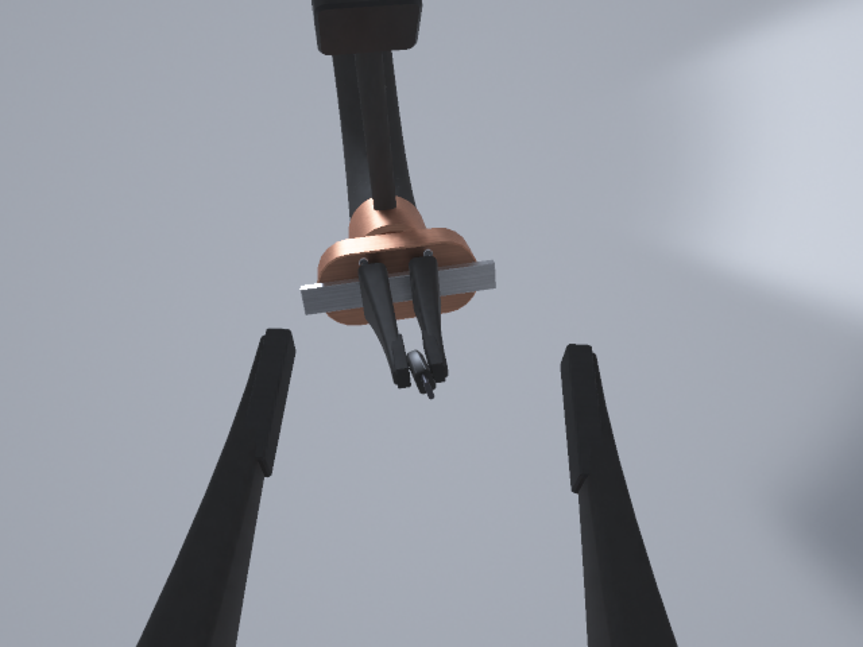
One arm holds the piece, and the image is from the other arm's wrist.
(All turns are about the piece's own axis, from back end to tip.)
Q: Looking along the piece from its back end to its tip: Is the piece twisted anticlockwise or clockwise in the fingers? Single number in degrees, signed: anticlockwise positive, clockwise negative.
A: -13

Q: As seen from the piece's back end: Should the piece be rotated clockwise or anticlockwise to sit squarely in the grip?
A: Anticlockwise
